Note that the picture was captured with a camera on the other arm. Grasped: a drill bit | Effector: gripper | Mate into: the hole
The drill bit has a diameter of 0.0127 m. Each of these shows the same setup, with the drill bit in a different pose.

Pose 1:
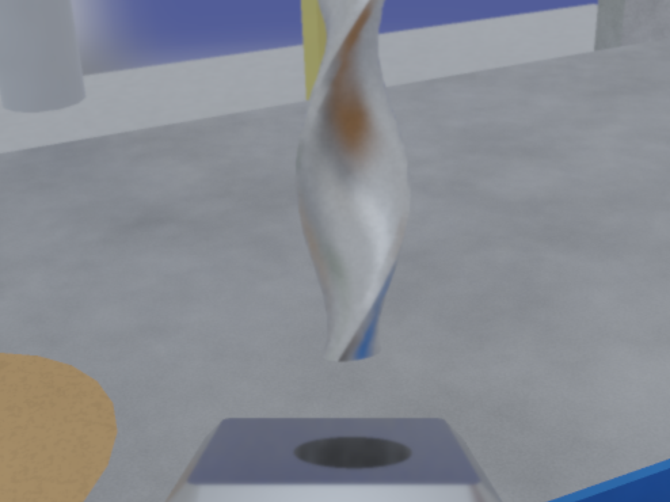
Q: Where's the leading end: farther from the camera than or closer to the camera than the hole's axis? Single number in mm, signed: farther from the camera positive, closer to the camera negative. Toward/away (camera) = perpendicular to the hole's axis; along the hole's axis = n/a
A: 0.0
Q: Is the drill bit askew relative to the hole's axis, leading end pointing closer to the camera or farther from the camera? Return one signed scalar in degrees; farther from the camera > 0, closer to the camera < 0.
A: 0.0
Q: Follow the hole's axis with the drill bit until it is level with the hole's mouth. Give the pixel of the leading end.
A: (352, 451)

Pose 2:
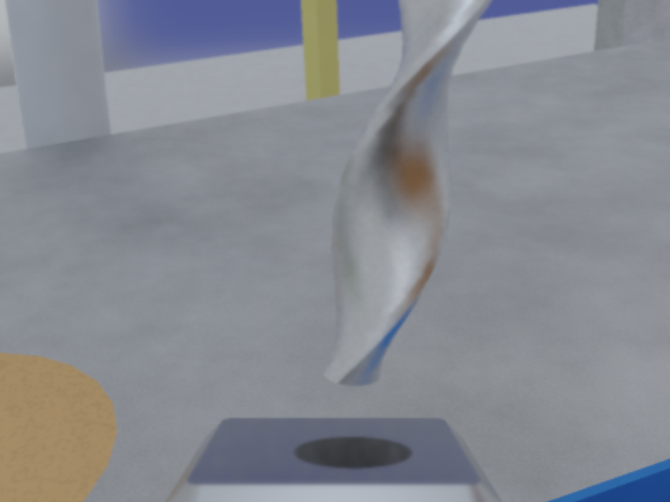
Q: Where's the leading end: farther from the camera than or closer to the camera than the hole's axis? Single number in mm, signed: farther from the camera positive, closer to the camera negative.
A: 0.1
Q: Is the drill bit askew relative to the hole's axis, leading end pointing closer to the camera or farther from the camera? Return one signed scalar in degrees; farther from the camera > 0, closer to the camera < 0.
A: 2.8
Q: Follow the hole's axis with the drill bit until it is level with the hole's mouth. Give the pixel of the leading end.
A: (352, 451)

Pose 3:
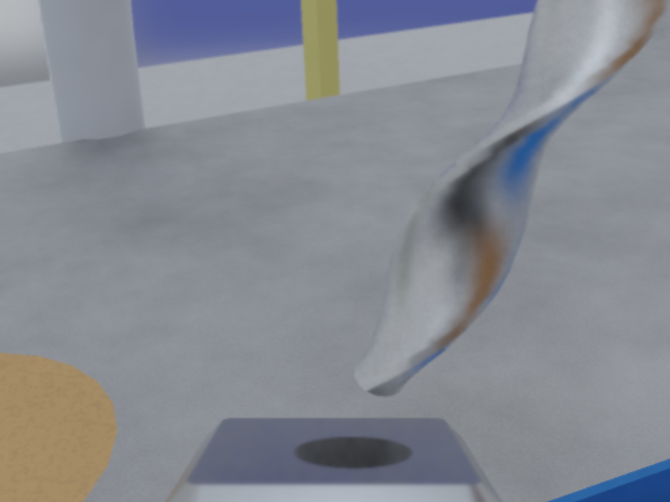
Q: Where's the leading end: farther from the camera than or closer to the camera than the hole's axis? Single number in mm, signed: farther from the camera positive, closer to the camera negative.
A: 3.5
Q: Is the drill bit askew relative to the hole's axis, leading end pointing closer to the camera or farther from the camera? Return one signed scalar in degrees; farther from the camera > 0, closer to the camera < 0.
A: 12.7
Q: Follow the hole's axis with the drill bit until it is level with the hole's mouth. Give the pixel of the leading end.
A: (379, 443)

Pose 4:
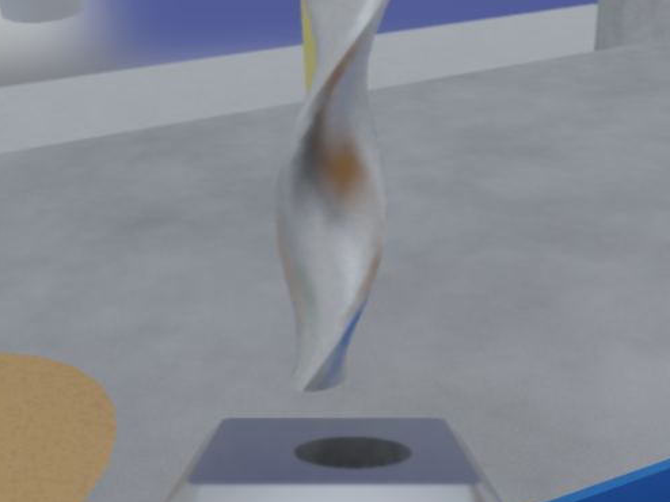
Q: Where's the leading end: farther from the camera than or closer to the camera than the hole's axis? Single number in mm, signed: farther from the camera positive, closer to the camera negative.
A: 1.6
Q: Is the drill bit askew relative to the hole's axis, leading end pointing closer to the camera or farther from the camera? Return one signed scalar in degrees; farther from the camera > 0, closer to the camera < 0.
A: 4.1
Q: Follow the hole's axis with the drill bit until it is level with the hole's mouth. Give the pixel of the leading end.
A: (319, 447)

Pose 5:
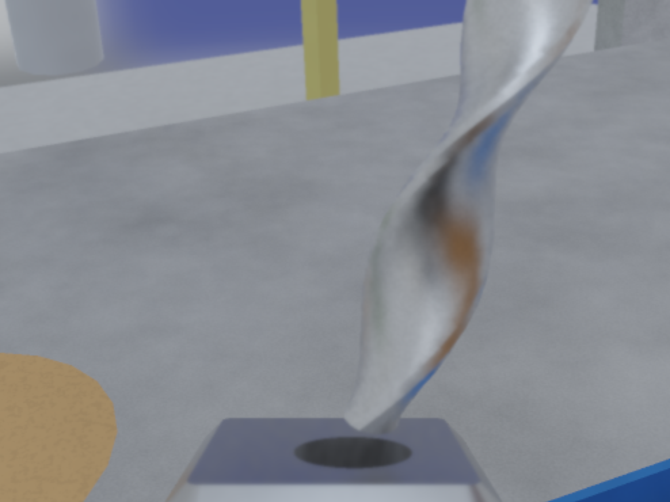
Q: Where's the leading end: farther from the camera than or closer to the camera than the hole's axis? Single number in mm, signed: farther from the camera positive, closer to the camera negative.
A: -2.2
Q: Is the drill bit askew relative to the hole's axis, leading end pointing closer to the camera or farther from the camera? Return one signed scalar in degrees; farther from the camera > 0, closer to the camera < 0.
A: 3.2
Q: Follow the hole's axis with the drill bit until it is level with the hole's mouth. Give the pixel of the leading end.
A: (371, 457)

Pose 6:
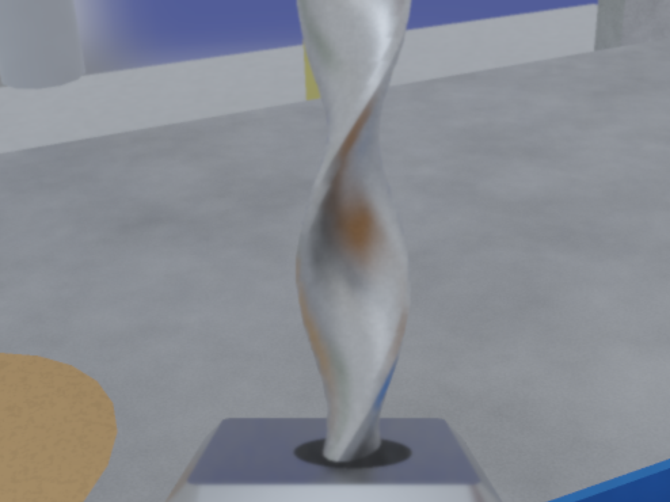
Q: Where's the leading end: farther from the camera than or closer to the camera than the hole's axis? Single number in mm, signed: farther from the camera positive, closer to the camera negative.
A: 0.0
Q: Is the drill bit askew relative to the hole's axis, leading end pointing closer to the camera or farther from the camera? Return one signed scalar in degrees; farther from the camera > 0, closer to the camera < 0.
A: 0.0
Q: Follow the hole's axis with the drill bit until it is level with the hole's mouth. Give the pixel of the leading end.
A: (353, 451)

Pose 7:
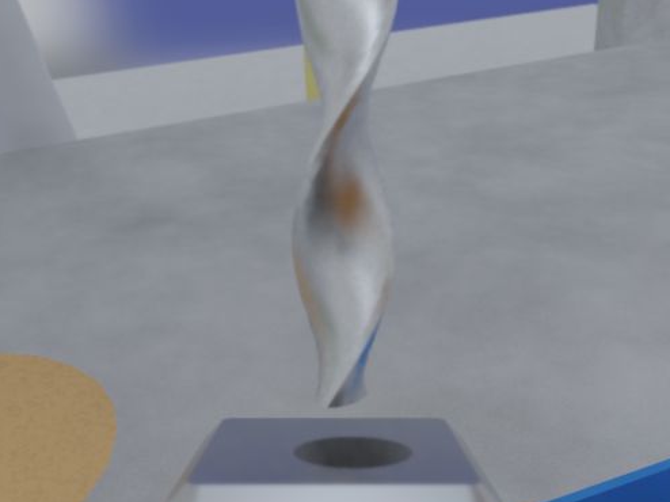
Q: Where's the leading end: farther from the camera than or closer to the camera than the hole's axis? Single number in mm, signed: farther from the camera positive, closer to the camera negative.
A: 10.3
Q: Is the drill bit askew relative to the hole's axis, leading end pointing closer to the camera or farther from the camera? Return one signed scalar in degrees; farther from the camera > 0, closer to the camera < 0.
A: 1.0
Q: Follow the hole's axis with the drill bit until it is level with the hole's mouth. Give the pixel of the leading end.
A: (341, 428)

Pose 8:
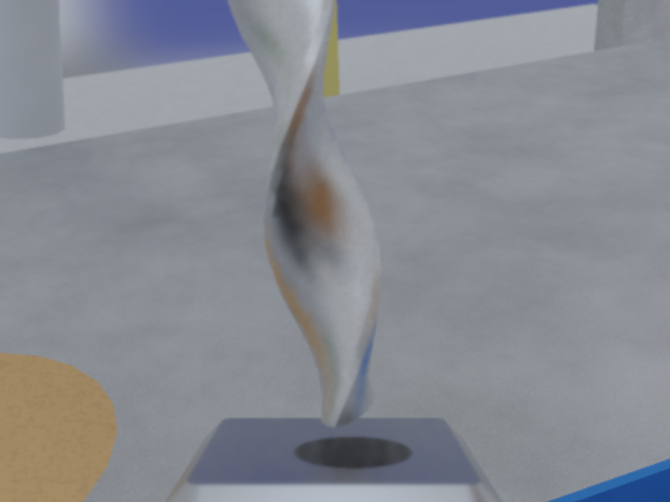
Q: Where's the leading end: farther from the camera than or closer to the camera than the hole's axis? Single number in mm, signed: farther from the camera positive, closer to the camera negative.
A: 4.5
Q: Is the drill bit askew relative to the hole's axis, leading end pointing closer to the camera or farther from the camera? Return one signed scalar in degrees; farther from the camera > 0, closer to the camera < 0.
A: 6.4
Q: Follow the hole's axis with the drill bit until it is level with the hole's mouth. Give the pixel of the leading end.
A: (348, 440)
